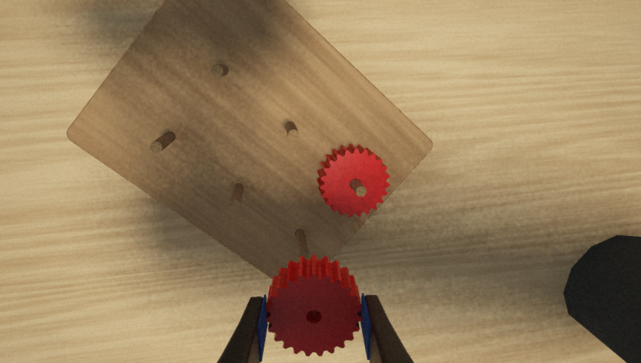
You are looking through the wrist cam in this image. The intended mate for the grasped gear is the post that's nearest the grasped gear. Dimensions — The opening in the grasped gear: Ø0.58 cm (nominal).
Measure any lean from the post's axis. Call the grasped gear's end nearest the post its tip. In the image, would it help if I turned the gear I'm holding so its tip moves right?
No
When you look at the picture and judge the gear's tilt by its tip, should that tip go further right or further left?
The tip should go further left.
